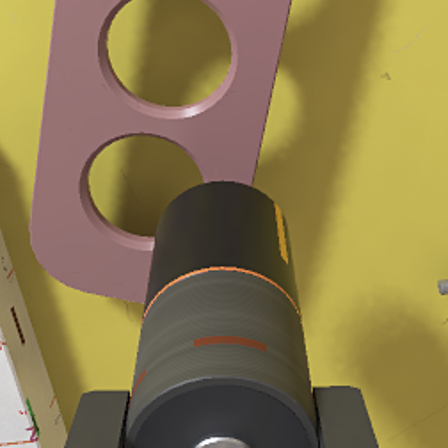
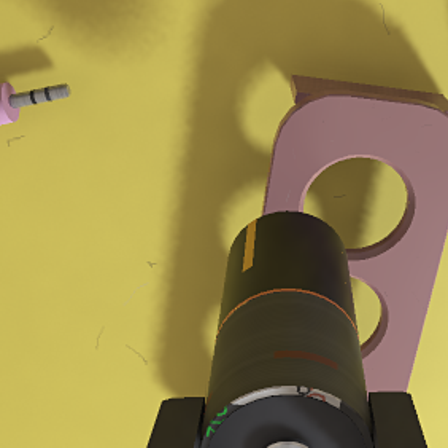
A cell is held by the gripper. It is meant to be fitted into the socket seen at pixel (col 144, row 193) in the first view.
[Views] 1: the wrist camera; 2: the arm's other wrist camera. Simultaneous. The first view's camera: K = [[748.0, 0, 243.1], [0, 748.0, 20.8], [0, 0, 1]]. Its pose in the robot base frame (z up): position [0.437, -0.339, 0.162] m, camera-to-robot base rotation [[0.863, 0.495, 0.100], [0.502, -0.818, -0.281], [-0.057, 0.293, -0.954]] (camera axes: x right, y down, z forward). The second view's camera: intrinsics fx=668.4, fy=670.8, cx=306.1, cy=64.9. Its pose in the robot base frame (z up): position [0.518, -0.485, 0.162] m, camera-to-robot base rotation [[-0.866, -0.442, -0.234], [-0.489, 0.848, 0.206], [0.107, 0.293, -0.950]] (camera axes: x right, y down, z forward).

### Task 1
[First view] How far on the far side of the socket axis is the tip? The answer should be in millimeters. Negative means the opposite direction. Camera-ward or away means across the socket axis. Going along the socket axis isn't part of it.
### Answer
-5.8
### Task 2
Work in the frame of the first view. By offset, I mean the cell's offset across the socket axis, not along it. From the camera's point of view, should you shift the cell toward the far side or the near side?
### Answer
The far side
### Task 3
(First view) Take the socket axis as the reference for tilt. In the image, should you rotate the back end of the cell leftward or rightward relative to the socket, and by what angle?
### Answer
Leftward, 5°
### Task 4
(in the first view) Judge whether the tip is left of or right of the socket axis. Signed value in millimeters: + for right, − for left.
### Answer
17.9
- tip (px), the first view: (222,239)
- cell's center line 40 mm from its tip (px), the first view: (221,398)
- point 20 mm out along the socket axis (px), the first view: (125,245)
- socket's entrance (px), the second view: (357,209)
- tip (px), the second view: (287,263)
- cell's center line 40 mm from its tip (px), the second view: (287,406)
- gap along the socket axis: 18.8 mm
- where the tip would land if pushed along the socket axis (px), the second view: (281,219)
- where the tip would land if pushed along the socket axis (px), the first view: (229,190)
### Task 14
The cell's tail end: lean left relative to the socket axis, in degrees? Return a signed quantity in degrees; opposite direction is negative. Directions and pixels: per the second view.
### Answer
5
